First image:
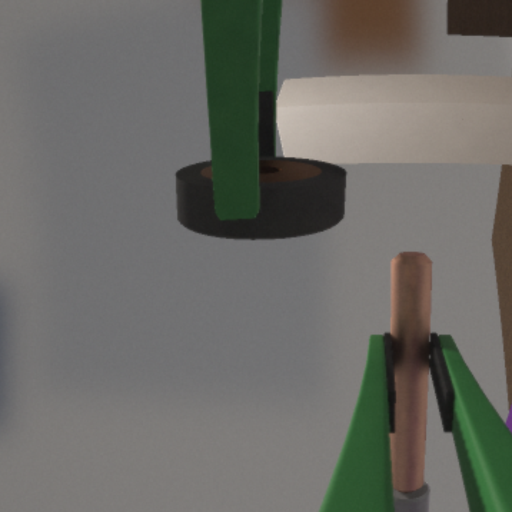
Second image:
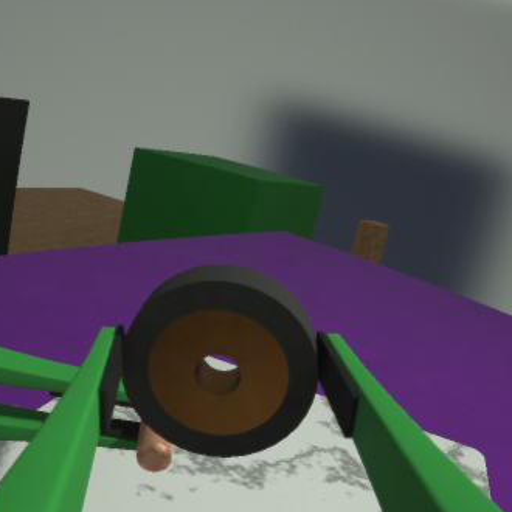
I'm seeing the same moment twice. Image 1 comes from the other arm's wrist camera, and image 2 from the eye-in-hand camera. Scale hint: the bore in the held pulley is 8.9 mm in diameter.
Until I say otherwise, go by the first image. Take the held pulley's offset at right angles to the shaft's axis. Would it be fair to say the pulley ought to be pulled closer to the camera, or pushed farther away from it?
pulled
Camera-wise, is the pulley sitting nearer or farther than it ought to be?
farther
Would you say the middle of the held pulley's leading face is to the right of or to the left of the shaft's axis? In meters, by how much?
left, 0.0330 m
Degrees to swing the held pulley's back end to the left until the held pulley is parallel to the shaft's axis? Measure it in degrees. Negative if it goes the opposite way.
3
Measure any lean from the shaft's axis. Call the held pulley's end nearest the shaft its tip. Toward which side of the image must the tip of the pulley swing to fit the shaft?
Right
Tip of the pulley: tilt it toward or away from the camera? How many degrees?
Toward, 10°
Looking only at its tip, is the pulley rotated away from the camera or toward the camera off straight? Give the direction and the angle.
Away from the camera, 10°
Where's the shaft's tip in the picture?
[411, 253]
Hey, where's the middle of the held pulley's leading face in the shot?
[260, 215]
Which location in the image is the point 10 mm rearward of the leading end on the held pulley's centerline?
[261, 173]
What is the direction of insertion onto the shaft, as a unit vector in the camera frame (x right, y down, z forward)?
[0.00, 0.95, 0.32]
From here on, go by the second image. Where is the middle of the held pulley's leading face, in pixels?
[223, 351]
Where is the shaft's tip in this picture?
[153, 461]
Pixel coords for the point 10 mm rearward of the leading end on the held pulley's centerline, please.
[217, 374]
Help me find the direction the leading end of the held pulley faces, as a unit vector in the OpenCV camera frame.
[0.18, -0.42, 0.89]
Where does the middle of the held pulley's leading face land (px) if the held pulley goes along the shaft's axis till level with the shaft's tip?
[221, 338]
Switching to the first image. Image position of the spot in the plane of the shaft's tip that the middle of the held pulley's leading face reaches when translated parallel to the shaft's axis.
[261, 246]
